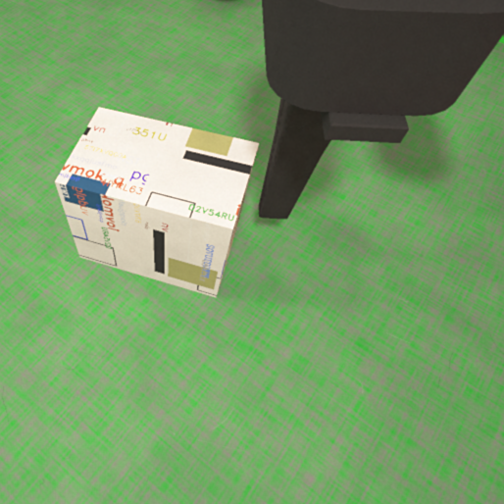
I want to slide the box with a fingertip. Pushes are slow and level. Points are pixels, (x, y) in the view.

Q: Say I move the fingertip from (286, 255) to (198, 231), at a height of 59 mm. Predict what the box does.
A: It slides, and turns clockwise by about 15° (seen from above).
